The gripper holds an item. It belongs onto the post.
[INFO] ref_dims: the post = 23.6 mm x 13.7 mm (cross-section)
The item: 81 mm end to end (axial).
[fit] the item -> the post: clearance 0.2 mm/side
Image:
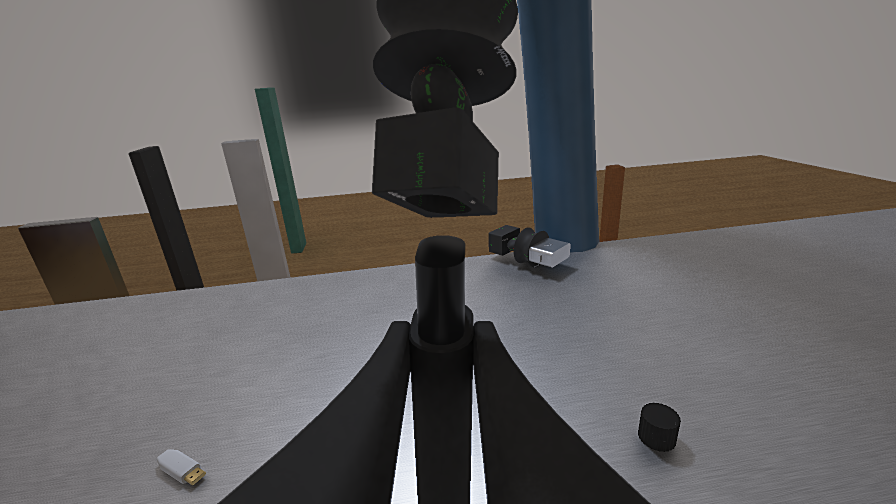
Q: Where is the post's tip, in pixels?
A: (441, 250)

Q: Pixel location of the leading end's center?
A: (439, 205)

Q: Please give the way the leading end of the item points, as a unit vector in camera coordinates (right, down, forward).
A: [-0.04, 0.99, -0.11]

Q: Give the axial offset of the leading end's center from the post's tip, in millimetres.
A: 13.4 mm

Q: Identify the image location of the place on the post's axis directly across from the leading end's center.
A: (440, 205)

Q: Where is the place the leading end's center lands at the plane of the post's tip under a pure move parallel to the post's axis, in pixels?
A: (440, 250)

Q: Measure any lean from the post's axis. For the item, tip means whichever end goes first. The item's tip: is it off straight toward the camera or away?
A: Toward, by 29.4°.

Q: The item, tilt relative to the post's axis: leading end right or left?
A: Left

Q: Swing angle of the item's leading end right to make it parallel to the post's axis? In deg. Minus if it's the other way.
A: +3.2

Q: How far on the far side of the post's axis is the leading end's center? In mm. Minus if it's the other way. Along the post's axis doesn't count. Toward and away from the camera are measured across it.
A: 0.0

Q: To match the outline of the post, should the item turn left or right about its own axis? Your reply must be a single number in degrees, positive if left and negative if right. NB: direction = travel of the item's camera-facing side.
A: -20.5

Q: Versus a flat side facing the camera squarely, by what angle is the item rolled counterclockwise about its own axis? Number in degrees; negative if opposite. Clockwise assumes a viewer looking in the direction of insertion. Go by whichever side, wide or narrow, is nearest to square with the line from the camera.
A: -24.5
